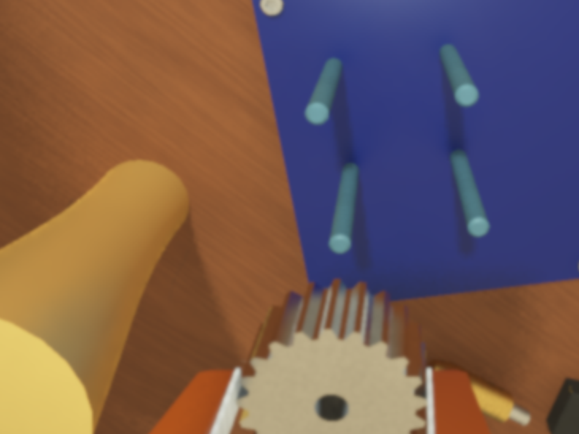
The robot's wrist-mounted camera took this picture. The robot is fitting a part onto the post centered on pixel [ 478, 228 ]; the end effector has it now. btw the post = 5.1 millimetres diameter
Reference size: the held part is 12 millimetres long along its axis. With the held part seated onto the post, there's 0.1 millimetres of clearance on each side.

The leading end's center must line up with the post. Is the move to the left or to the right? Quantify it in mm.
29.9 mm right
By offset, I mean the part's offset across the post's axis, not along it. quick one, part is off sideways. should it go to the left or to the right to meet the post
to the right
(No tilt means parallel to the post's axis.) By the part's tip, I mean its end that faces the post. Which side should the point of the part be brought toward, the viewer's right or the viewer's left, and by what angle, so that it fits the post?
The viewer's left, 2.2°
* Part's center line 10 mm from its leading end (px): (333, 397)
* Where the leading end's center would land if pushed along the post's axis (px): (353, 236)
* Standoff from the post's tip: 36.8 mm
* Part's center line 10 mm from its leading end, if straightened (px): (335, 397)
